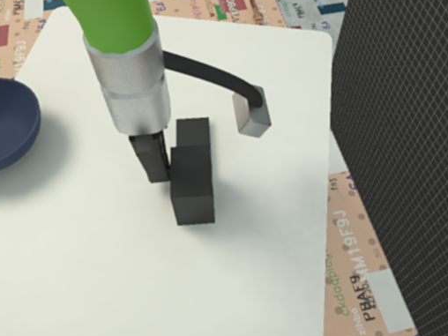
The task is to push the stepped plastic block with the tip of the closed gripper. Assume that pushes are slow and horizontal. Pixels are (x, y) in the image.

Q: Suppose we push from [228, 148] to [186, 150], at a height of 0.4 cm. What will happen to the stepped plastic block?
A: It slides, and turns counterclockwise by about 30° (seen from above).
